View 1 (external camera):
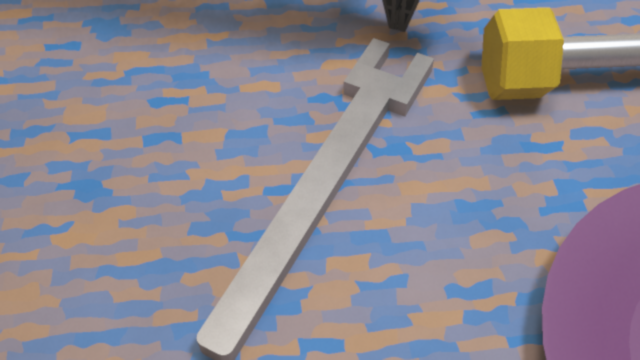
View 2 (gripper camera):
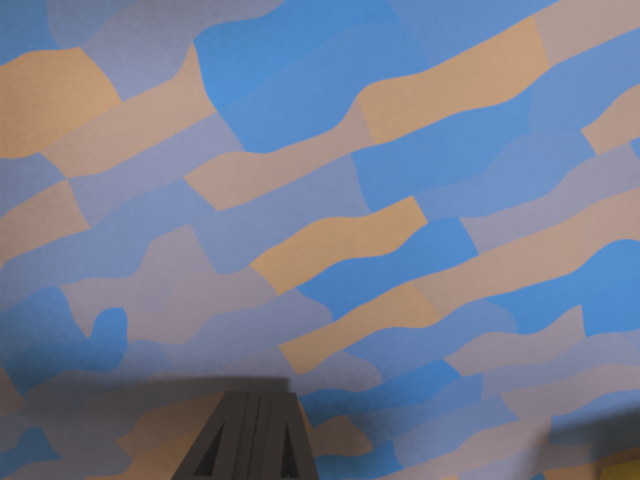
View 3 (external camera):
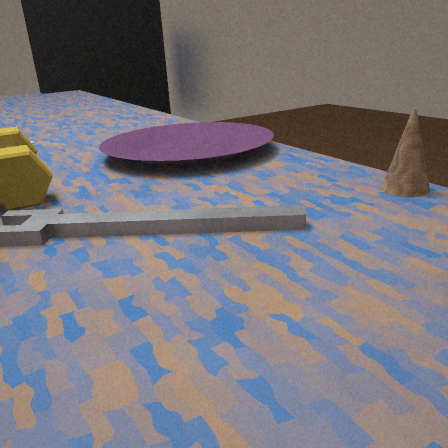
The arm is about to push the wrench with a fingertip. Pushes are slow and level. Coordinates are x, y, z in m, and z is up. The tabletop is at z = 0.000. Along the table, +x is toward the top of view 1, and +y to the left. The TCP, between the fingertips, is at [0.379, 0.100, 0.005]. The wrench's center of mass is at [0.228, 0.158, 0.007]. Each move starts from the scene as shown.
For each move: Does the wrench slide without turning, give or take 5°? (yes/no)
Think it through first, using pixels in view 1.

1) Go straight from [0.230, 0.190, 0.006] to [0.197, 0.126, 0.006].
Center of mass: [330, 168]
Path: [284, 166] to [378, 205]
Looking along the push, its line passes 0.013 m right of the center of mass.
Pushing on the right turns it counterclockwise.
Answer: no

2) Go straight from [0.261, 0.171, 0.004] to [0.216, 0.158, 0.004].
Center of mass: [330, 168]
Path: [311, 134] to [330, 184]
Looking along the push, its line passes 0.003 m right of the center of mass.
That leaves almost no lever to turn it.
Answer: yes
